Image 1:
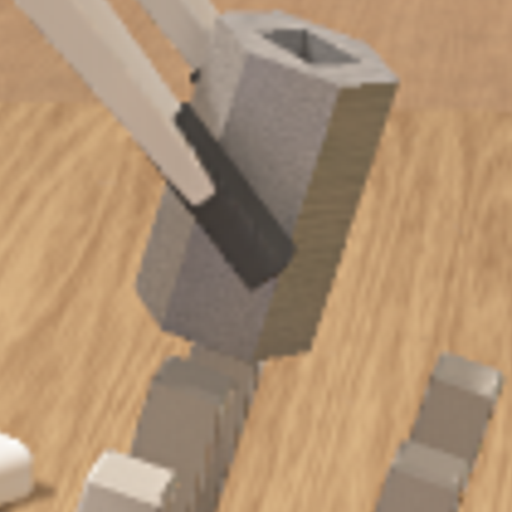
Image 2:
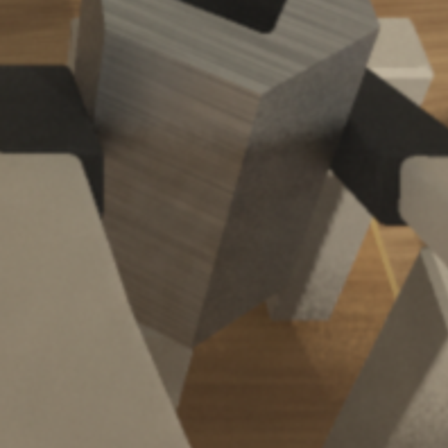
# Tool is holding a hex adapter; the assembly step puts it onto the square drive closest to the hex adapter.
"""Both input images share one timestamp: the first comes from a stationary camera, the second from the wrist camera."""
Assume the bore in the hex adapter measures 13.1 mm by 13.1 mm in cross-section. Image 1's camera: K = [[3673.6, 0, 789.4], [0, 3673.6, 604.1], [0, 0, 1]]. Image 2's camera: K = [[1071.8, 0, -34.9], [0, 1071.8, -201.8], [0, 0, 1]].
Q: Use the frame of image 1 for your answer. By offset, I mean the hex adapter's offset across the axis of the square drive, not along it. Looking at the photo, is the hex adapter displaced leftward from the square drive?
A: No

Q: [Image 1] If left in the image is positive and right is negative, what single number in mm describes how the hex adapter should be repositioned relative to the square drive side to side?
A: +1.2 mm

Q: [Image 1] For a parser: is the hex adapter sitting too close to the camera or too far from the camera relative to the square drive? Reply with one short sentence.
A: It is too close to the camera.

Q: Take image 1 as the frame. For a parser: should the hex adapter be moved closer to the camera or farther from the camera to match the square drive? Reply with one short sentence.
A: It should be moved farther from the camera.

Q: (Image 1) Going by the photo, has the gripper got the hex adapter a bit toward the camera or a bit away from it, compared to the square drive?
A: A bit toward the camera, 2.2 mm.

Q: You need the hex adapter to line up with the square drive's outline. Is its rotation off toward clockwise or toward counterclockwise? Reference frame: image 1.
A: It's off toward clockwise.

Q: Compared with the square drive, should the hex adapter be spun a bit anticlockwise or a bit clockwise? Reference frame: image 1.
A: anticlockwise

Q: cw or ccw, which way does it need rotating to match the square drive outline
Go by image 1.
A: ccw
